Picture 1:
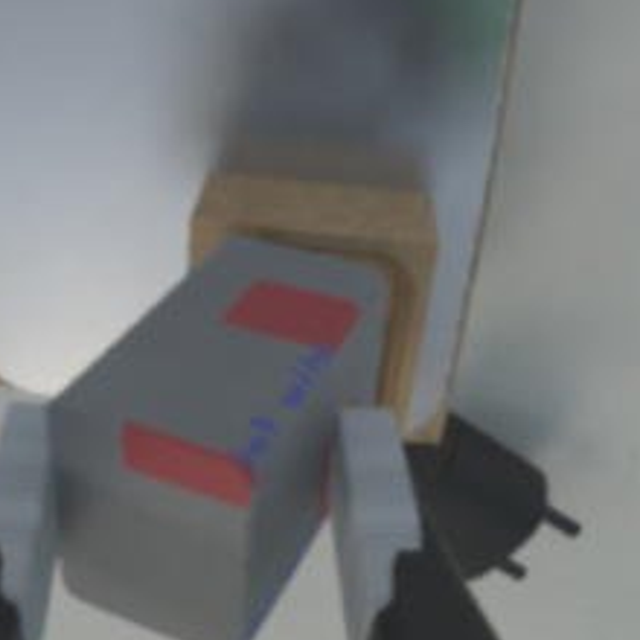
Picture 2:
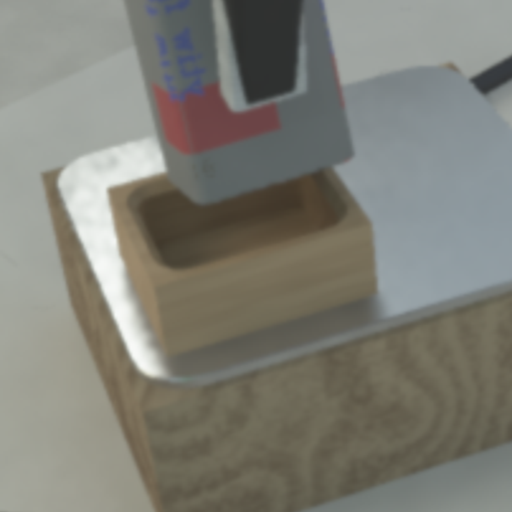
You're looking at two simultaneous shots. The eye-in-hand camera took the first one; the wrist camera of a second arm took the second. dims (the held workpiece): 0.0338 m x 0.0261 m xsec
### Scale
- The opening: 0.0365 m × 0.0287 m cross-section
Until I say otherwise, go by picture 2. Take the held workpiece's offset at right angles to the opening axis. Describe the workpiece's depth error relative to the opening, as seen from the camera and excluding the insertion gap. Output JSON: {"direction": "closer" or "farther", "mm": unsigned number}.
{"direction": "farther", "mm": 2}

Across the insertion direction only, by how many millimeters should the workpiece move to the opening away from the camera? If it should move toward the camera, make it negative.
-2 mm

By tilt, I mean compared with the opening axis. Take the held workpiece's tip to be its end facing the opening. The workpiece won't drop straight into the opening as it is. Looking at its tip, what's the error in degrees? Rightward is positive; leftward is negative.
+4.8°

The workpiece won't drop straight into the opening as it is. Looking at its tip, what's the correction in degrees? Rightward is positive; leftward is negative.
-4.8°

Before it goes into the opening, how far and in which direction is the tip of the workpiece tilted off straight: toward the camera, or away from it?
17.0° toward the camera

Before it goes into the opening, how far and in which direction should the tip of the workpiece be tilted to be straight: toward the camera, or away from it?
17.0° away from the camera

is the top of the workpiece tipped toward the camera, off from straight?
no

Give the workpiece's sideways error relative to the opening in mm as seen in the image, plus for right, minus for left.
+6 mm

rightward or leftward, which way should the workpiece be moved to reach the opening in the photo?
leftward

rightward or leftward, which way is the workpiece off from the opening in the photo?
rightward
